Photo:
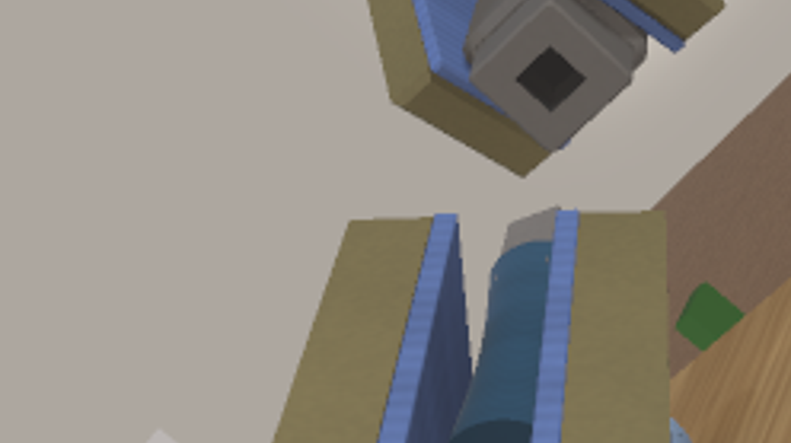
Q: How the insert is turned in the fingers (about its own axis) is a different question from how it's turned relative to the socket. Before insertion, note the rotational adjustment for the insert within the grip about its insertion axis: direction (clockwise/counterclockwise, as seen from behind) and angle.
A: Clockwise, 22°

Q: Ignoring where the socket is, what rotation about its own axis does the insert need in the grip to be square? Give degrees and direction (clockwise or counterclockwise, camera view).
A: 22° clockwise

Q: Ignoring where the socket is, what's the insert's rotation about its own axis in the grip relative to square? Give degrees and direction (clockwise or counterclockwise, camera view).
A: 22° counterclockwise

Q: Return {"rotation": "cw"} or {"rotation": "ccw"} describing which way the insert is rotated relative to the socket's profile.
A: {"rotation": "cw"}

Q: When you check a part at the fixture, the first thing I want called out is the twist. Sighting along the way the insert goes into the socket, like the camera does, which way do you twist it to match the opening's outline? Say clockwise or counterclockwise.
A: counterclockwise

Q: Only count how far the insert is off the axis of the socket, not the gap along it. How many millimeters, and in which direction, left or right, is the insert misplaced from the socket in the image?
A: 1.5 mm, right

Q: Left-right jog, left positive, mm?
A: 1.5 mm

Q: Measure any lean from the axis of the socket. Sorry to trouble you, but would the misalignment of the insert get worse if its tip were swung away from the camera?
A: No

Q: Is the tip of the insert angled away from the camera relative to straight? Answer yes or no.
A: no

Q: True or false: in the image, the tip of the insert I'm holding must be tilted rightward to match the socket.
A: False

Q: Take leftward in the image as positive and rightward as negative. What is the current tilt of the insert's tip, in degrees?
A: -3°
